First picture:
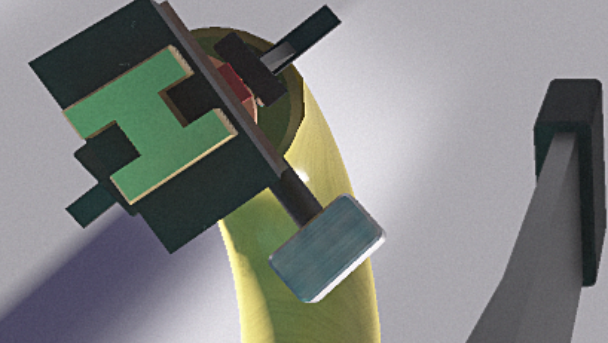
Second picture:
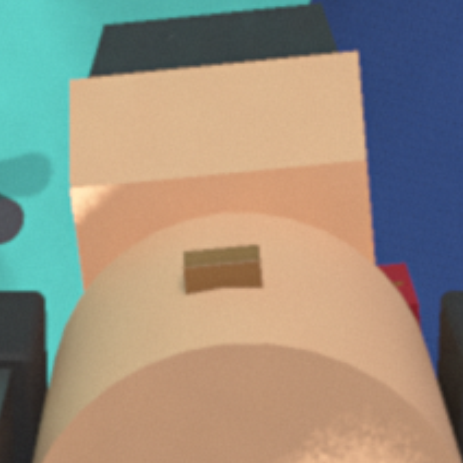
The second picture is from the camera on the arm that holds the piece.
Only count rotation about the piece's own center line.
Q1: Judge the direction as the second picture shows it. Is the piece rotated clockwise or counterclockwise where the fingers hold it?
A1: counterclockwise
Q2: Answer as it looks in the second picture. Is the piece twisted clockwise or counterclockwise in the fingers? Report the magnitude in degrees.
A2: counterclockwise, 6°
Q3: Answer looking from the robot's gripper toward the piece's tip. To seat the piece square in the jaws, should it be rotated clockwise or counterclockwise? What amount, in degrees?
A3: clockwise, 6°
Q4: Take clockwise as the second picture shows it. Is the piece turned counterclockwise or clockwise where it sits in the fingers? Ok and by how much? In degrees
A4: counterclockwise, 6°
